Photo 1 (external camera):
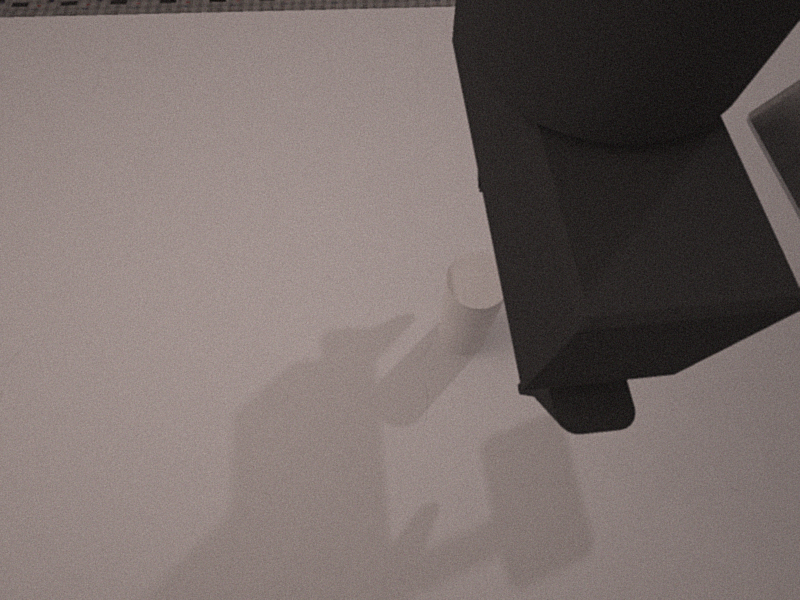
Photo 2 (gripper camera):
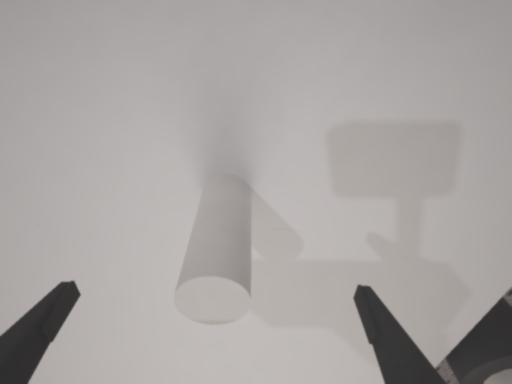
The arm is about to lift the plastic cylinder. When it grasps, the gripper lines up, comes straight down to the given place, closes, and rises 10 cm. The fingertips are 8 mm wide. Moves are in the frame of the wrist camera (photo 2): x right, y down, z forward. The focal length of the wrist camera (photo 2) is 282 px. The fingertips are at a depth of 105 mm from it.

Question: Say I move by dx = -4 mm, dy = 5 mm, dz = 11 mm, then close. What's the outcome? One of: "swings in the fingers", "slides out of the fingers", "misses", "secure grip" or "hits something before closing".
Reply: secure grip
